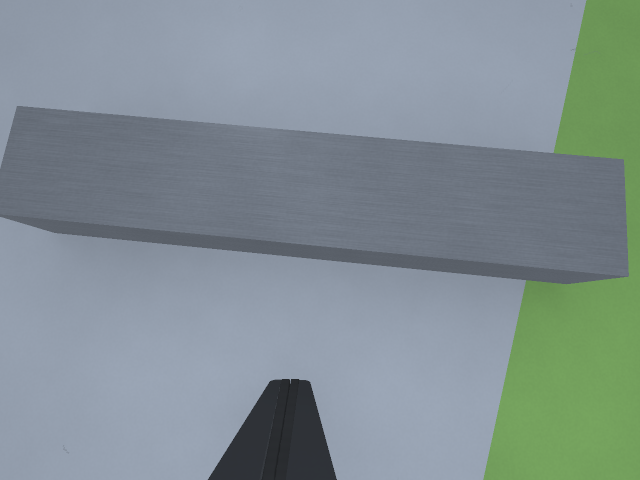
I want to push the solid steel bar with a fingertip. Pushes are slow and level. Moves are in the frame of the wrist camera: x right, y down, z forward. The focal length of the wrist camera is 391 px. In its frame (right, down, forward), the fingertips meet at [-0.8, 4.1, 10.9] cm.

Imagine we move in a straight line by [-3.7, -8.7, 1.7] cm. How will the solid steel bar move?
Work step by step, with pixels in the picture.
The push goes from [290, 386] to [179, 96].
In the picture, it goes mostly up.
The center of mass is at [307, 200]. Projected to the push's height, it's at [308, 205].
The push's line passes left of the center of mass.
Pushing up, left of the center of mass, turns it clockwise.
Answer: It slides, and turns clockwise by about 30° (seen from above).

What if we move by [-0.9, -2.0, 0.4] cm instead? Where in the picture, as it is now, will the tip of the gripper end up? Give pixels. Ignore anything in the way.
[261, 311]
